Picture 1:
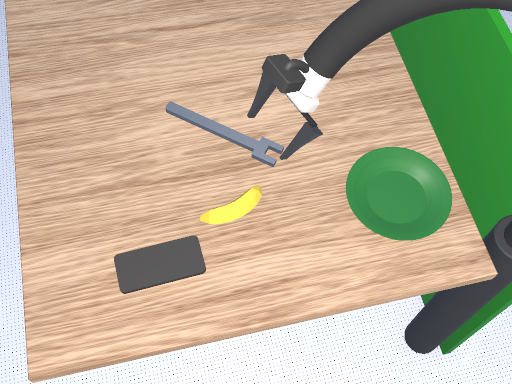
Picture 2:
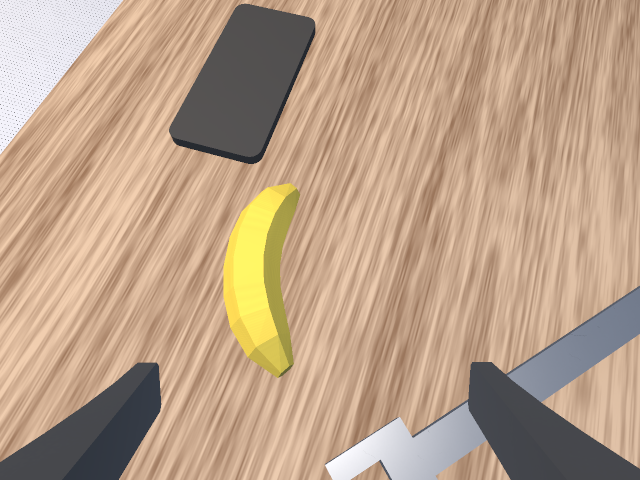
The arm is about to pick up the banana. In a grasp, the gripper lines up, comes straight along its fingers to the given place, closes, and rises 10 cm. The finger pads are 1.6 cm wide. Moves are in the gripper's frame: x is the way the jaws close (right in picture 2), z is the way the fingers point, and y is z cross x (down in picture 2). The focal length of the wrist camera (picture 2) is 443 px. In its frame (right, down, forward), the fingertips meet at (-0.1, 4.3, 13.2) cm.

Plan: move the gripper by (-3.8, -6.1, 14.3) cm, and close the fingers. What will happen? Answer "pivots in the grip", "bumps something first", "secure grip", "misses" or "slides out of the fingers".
misses

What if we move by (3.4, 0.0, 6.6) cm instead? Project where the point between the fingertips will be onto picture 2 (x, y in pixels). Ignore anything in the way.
(391, 310)

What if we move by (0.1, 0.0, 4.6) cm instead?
(316, 326)

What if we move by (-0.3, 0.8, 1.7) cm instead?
(307, 382)
